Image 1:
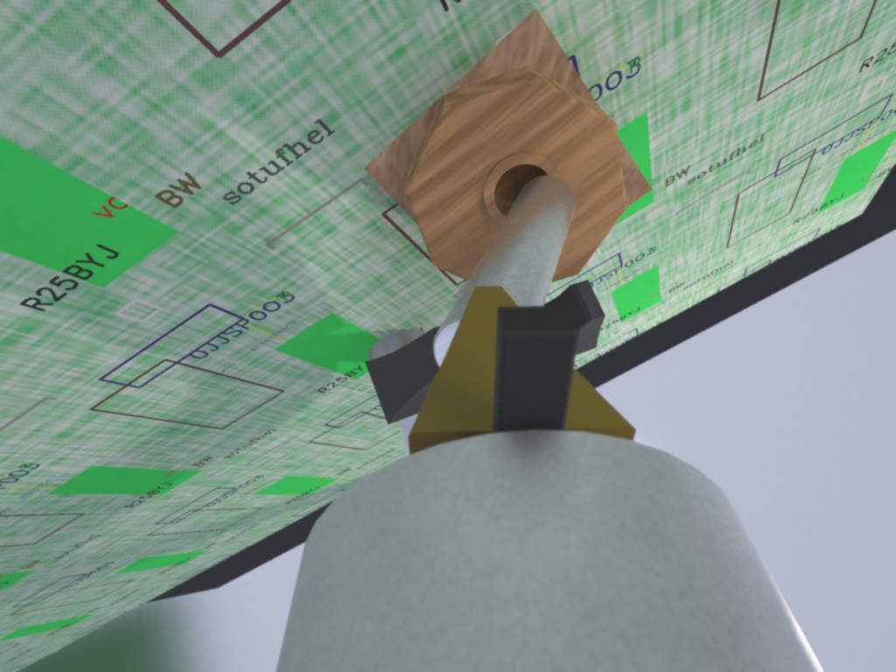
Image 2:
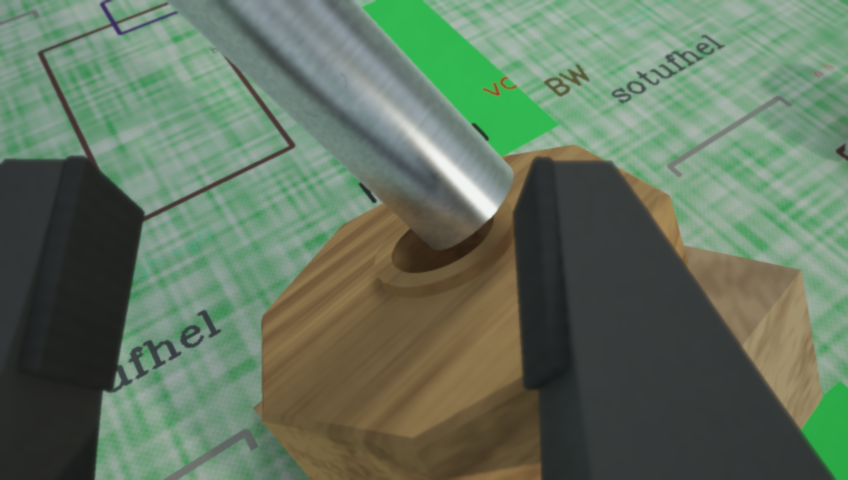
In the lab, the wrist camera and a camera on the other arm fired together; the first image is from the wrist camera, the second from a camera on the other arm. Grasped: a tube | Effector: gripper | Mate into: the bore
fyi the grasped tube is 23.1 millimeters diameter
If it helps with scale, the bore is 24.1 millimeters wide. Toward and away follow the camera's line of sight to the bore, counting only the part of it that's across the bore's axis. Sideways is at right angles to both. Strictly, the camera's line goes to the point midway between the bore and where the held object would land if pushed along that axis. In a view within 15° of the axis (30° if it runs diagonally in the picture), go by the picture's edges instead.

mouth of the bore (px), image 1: [523, 193]
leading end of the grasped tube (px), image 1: [546, 204]
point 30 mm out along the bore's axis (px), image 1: [534, 223]
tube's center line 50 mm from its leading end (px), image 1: [522, 256]
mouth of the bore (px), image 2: [441, 236]
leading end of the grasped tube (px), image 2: [469, 206]
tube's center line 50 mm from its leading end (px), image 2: [282, 20]
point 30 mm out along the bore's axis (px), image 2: [379, 115]
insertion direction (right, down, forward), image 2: [0.41, 0.78, 0.46]
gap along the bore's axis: 5.7 mm
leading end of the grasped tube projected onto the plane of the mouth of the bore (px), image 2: [479, 228]
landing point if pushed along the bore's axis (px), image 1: [544, 198]
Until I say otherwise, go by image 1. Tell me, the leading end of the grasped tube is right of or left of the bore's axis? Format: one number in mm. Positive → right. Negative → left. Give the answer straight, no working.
6.8
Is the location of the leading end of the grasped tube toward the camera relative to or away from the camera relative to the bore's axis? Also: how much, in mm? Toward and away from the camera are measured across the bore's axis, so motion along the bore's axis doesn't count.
away, 6.0 mm
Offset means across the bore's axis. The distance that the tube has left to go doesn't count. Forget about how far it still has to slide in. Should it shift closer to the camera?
Yes
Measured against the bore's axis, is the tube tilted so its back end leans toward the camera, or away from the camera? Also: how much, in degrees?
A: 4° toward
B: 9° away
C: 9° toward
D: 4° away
C
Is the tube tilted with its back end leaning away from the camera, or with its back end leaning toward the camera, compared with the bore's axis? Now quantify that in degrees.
toward, 9°
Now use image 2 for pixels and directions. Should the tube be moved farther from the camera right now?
Yes
